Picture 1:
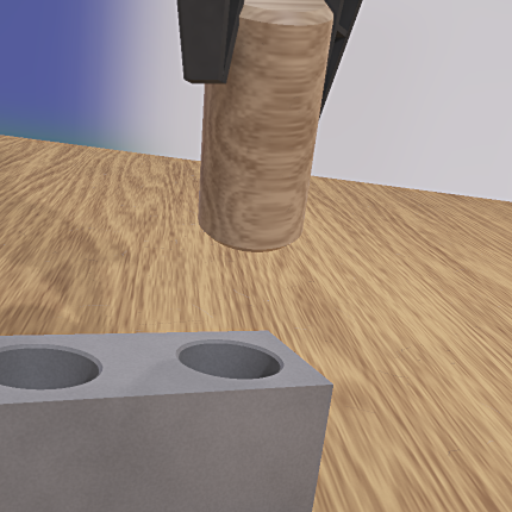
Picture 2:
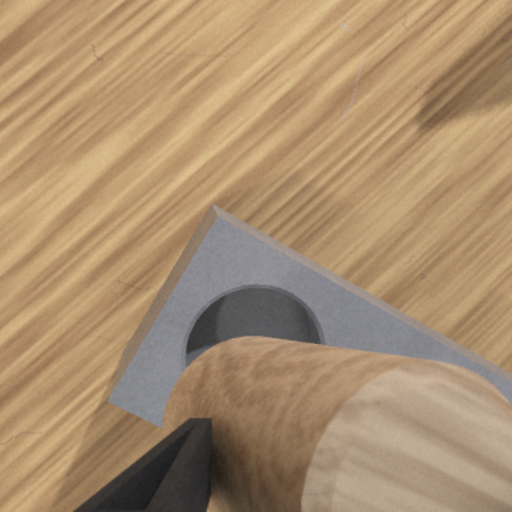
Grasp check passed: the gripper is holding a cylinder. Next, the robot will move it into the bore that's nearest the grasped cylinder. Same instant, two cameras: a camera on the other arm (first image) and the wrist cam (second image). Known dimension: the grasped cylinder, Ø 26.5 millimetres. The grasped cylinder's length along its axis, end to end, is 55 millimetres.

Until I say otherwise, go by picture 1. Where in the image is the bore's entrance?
(230, 358)
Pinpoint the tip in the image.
(250, 229)
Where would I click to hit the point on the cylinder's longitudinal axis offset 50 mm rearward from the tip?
(270, 22)
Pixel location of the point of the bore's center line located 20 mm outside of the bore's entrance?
(238, 284)
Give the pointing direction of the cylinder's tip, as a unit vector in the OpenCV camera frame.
[-0.13, 0.78, 0.61]
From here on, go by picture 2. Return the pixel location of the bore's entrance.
(254, 355)
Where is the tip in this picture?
(244, 422)
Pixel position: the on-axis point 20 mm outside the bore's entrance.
(264, 384)
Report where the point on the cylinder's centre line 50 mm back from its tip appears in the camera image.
(410, 494)
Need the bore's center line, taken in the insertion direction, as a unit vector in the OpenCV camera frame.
[-0.22, -0.05, 0.97]
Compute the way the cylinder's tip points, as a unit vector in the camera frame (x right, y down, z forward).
[-0.47, 0.11, 0.88]
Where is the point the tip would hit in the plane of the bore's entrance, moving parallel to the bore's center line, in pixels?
(232, 365)
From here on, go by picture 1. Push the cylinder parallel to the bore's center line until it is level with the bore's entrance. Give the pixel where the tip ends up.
(235, 352)
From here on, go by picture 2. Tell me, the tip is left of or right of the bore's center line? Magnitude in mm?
left, 4.6 mm
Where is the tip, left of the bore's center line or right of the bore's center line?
left
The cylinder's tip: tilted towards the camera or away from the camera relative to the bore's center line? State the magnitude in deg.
away, 5.3°
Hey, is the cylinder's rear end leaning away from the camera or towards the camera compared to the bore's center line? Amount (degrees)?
towards, 5.3°
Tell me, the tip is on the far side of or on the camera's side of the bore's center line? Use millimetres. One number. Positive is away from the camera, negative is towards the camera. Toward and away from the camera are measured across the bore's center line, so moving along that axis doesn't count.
0.5
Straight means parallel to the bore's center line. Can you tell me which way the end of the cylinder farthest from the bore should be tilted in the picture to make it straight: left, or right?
Left
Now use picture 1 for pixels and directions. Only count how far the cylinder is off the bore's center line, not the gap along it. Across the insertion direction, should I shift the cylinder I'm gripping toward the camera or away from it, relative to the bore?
I should shift it toward the camera.
